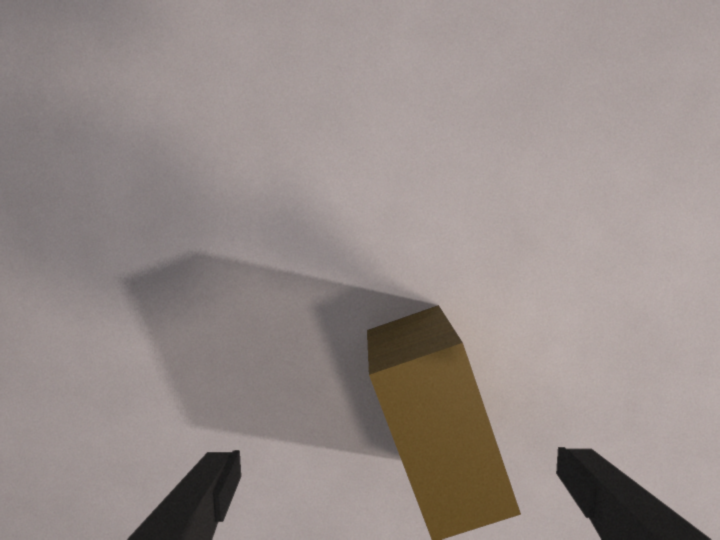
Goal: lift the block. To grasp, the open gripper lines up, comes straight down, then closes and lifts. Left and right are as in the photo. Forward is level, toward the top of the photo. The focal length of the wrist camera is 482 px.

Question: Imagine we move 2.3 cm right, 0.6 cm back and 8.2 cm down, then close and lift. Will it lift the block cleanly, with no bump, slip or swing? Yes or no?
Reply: Yes

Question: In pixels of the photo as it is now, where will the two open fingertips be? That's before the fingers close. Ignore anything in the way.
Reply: [336, 370] and [532, 368]

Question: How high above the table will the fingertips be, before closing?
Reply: 3.1 cm
